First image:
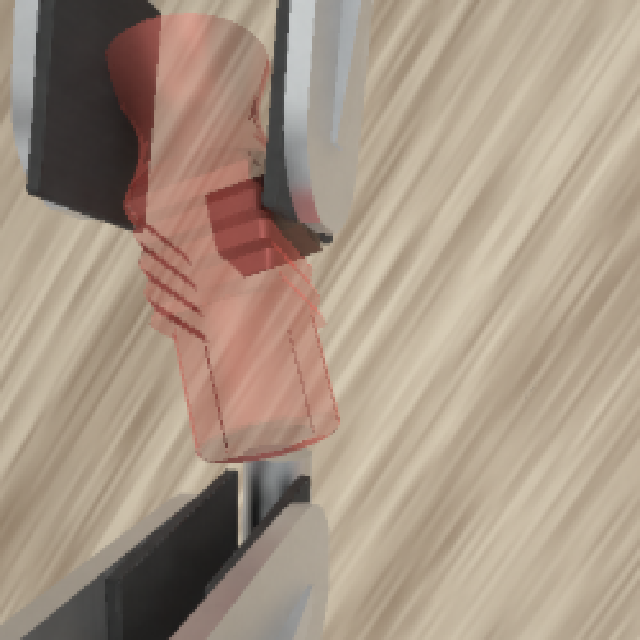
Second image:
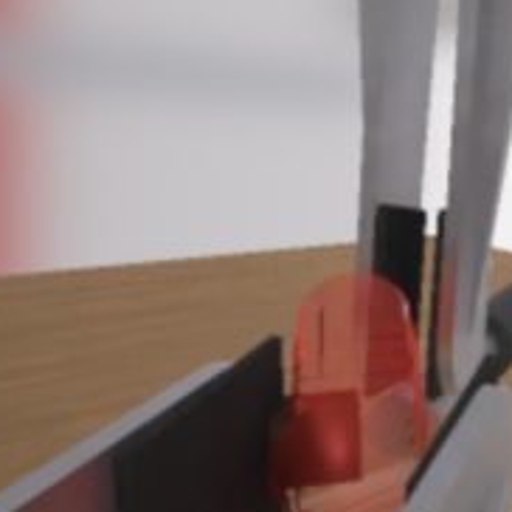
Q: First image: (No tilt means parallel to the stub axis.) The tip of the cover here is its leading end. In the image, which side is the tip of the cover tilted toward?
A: Right
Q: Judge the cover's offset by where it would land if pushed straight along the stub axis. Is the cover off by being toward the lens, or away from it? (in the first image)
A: Toward the lens, 15 mm.
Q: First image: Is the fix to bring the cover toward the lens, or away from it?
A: Away from the lens, 15 mm.
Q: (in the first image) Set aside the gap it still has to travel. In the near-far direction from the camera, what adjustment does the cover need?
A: Move it farther from the camera.
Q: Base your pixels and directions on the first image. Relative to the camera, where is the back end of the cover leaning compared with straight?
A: Away from the camera
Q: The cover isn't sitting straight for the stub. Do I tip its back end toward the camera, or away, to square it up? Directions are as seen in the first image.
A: Toward
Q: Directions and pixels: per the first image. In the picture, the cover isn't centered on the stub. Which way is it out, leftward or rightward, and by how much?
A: Leftward, 1 mm
